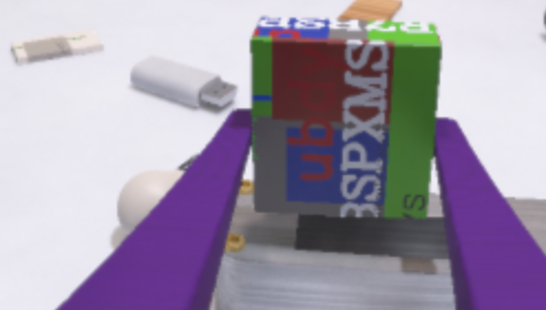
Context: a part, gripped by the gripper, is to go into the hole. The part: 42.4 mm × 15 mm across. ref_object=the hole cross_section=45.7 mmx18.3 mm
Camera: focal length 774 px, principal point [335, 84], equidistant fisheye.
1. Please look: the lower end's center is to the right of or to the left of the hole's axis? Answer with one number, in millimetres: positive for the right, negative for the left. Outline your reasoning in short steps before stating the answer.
Lower end at [341, 201], hole at [384, 234]
Gap along the axis ≈ 9.9 mm
Pushed straight in, it lands at [337, 232]
Its miss has a component of 46.2 px to the left
Scale that way ≈ 3.84 px/mm
Offset = 46.2 / 3.84 = 12.0 mm
So: -12.0
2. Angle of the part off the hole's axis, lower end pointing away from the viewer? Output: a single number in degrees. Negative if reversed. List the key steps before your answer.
Lower end at [341, 201]
30 mm back along its center line: [344, 92]
If it were straight, that would be at [351, 95]
The difference has a component of 2.7 px away from the viewer
At about 1.92 px/mm, that's 2.7 / 1.92 = 1.4 mm
Its tail end leans asin(1.4 / 30) = 3° that way, so its lower end points toward the viewer
So: -3
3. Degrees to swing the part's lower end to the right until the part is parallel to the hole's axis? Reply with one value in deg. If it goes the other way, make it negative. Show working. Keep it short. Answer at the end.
Lower end at [341, 201]
30 mm back along its center line: [344, 92]
If it were straight, that would be at [351, 95]
The difference has a component of 7.2 px to the left
At about 4.26 px/mm, that's 7.2 / 4.26 = 1.7 mm
Its tail end leans asin(1.7 / 30) = 3° that way, so its lower end points to the right
So: -3
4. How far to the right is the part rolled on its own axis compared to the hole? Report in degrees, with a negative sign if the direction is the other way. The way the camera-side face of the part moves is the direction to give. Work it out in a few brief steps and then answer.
Across its lower end, its midline runs from [260, 197] to [422, 204]
Matched to the hole, that would run from [260, 198] to [421, 203]
So it's rolled about 1° to the left
So: -1
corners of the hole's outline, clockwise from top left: [298, 207], [465, 218], [474, 260], [294, 249]
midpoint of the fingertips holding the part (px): [344, 120]
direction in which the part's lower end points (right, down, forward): [-0.03, 0.92, 0.39]
